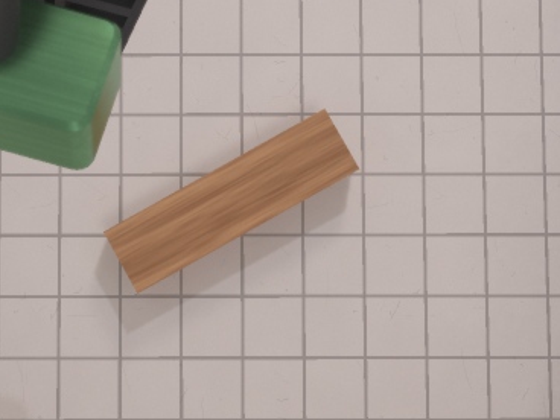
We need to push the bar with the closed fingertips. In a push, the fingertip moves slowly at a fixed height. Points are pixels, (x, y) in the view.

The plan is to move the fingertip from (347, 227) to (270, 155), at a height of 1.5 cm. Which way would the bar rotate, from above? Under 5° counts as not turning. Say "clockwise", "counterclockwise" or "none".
counterclockwise
